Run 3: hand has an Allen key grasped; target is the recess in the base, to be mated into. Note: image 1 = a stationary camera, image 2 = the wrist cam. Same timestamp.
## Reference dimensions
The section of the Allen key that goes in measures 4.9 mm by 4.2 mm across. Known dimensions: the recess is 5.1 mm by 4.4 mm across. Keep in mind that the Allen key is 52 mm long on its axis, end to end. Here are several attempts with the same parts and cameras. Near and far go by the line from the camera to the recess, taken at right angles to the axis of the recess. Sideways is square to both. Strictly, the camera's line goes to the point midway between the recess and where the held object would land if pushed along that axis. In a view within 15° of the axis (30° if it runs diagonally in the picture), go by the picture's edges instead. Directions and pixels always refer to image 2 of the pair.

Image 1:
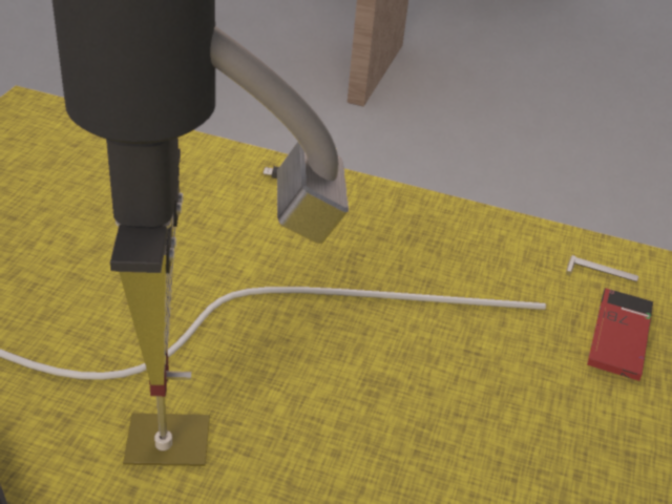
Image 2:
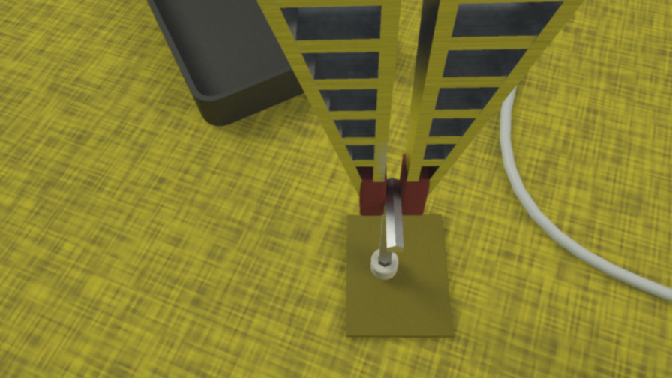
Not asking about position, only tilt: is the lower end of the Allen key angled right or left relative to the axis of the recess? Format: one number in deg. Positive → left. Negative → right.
0.0
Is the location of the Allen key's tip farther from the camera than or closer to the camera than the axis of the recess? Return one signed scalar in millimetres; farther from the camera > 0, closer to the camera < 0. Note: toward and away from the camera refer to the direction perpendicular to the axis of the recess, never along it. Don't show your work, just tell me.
0
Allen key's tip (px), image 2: [385, 257]
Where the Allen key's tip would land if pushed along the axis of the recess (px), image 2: [384, 260]
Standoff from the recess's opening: 2 mm

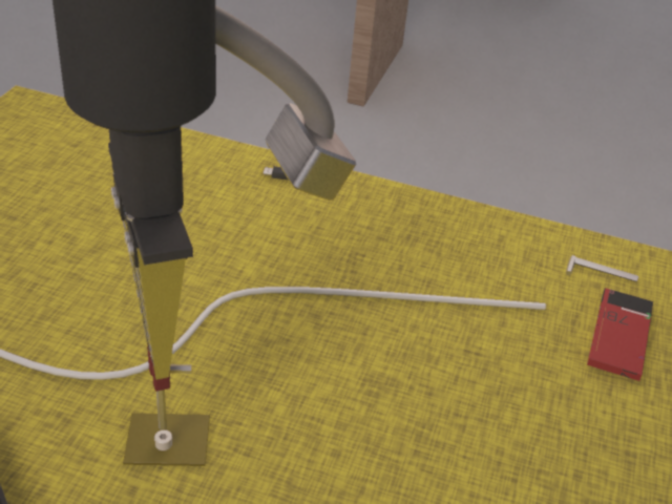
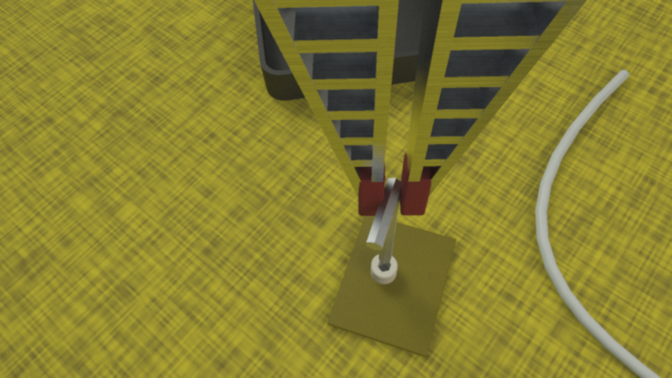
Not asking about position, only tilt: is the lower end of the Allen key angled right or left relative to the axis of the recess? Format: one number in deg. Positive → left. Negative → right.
0.0
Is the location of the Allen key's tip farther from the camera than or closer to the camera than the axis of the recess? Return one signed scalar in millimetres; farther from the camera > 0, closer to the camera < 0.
0
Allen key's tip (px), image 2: [385, 257]
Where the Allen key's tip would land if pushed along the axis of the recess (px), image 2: [384, 265]
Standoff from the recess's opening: 8 mm

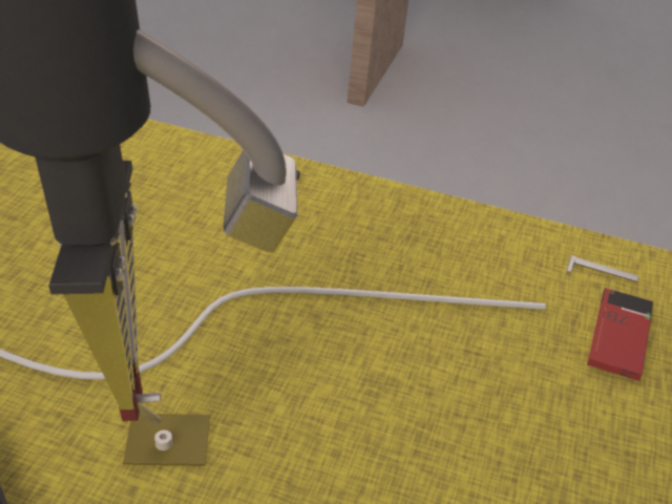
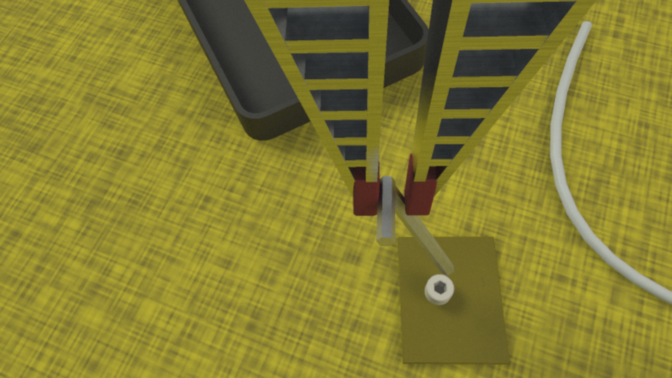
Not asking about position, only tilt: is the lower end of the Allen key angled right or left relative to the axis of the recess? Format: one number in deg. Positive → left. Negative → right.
-29.9
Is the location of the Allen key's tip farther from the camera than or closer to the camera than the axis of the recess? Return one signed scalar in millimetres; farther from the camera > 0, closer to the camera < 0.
3
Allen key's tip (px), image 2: [448, 269]
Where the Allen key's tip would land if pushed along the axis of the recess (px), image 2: [442, 279]
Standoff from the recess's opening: 13 mm

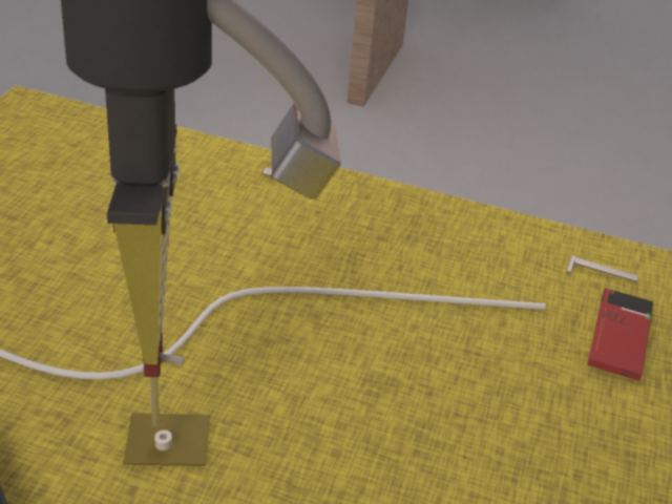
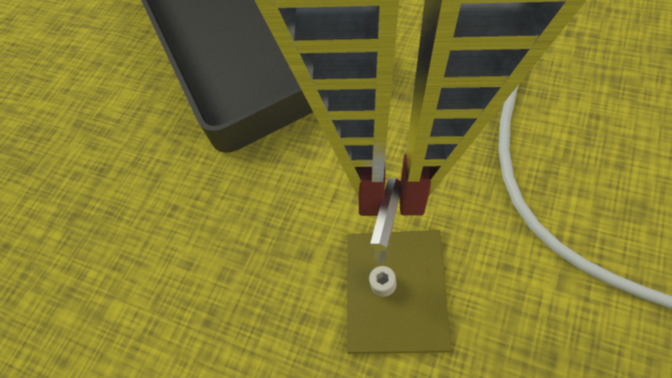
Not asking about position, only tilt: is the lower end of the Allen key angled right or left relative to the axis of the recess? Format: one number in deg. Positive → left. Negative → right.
8.0
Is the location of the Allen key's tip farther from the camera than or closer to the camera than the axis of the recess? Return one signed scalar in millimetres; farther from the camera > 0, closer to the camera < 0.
4
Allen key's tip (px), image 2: [379, 257]
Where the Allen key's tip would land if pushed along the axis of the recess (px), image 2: [381, 268]
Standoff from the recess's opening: 11 mm

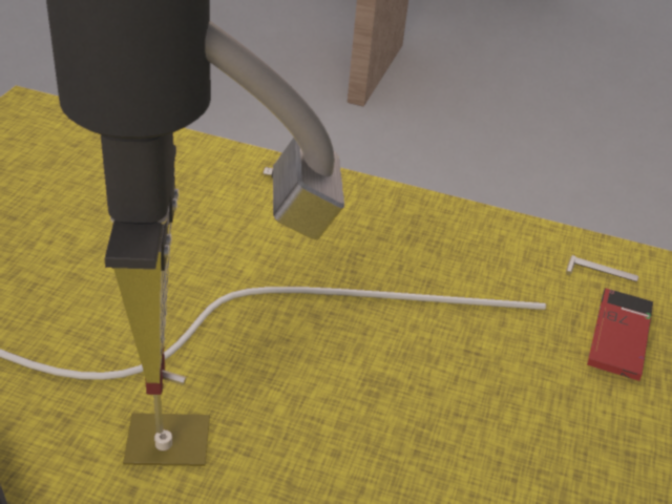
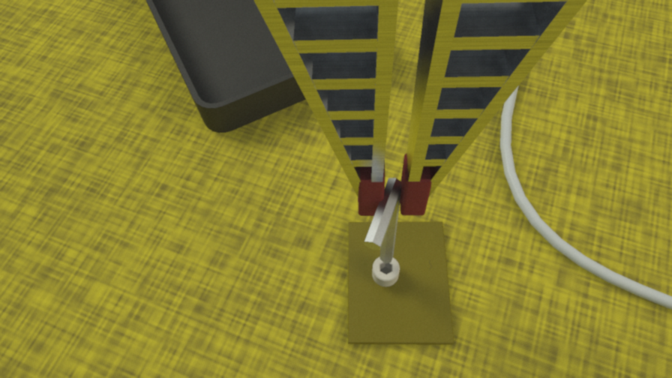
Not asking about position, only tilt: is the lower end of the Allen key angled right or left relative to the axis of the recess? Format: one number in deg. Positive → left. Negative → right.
-0.4
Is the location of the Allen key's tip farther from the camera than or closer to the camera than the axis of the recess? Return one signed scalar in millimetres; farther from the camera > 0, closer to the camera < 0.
2
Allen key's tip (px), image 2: [386, 257]
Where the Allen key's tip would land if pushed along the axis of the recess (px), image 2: [385, 262]
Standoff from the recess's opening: 5 mm
